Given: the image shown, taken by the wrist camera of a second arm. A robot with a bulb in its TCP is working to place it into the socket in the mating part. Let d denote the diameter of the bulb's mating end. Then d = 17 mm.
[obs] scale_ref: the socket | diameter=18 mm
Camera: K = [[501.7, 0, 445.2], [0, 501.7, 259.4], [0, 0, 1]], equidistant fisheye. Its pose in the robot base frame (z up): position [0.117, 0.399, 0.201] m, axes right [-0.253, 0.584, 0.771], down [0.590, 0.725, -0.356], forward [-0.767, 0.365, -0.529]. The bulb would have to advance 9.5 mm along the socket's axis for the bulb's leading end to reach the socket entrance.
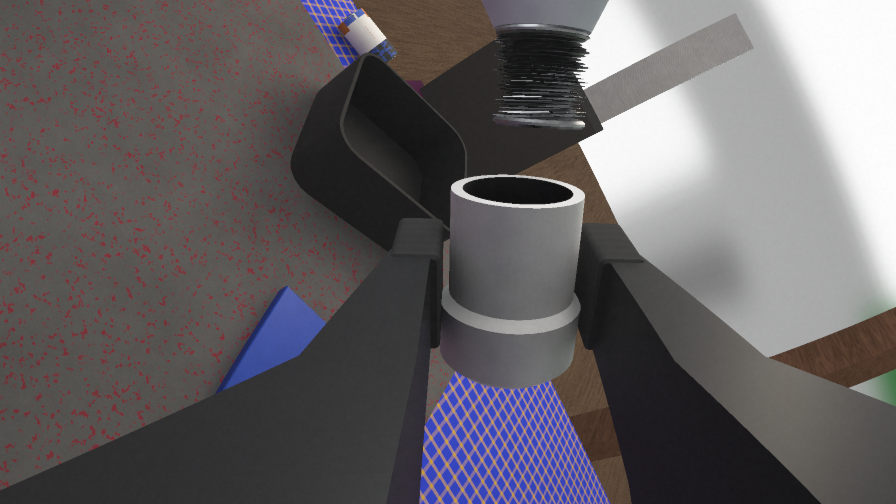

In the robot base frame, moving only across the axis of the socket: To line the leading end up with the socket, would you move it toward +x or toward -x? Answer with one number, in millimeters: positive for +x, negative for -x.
+10
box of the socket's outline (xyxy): [463, 176, 573, 204]
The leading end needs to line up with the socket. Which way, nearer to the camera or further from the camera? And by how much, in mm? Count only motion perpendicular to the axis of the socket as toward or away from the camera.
nearer, 10 mm
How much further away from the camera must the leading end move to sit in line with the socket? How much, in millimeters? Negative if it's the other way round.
-10
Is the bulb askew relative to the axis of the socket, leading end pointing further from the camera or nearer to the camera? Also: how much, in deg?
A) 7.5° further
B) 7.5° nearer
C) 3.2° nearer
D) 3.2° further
C
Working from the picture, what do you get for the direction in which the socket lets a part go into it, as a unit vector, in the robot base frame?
[0.26, 0.80, -0.54]
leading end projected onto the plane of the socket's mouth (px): (535, 177)
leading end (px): (538, 125)
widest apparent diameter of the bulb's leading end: 87 px
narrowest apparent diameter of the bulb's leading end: 5 px
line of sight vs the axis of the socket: 76.2°
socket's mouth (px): (518, 189)
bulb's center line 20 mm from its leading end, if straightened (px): (543, 13)
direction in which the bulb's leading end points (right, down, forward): [-0.02, 0.95, 0.33]
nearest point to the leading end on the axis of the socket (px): (521, 131)
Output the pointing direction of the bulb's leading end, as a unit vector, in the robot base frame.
[0.31, 0.79, -0.53]
